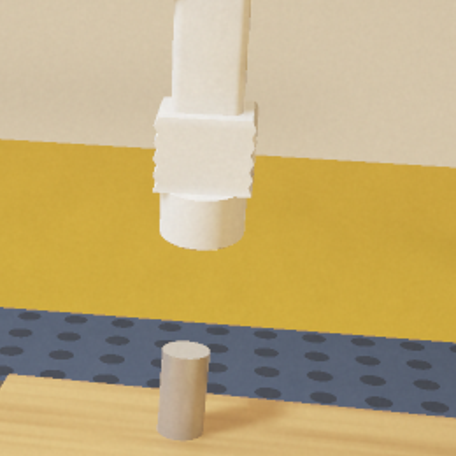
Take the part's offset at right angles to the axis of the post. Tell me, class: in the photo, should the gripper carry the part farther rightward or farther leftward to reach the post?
It should carry it farther leftward.

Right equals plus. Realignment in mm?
-1.1 mm

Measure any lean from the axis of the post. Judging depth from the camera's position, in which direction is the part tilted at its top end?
Toward the camera's position

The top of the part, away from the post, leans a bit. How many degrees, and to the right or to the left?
2° to the left

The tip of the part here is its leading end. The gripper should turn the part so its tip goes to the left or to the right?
So the tip goes to the left.

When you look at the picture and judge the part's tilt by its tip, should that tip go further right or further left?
The tip should go further left.

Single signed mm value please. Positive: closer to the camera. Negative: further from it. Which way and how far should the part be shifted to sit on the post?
-4.7
